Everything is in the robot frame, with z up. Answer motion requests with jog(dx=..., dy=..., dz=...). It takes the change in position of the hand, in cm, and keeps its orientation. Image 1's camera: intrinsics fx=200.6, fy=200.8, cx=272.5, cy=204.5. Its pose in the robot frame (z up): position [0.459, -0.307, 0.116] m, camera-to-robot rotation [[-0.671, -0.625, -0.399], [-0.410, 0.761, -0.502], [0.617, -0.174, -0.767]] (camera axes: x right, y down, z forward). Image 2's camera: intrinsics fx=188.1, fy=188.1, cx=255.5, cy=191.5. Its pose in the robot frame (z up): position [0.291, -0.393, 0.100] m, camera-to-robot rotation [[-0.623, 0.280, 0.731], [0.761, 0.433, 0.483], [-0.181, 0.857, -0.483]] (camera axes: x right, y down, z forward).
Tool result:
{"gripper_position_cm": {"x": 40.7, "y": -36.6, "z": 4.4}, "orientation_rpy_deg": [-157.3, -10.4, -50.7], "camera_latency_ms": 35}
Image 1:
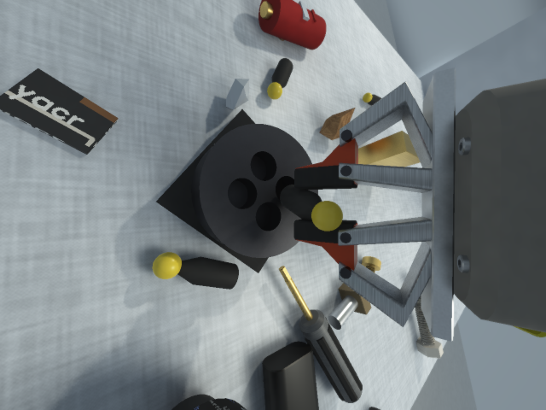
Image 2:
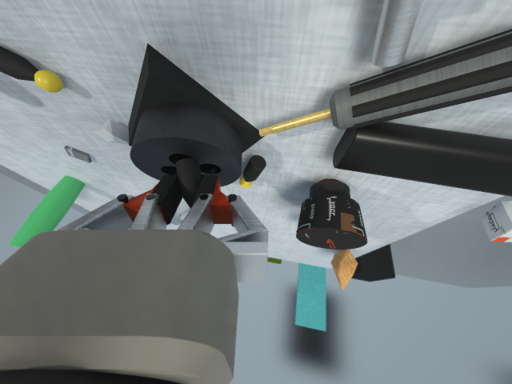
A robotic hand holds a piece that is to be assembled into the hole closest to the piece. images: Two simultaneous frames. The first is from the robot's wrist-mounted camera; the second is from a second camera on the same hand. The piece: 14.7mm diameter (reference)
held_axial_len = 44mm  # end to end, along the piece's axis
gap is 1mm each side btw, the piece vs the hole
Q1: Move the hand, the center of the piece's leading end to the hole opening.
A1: jog(dx=0.4, dy=-0.3, dz=-0.2)
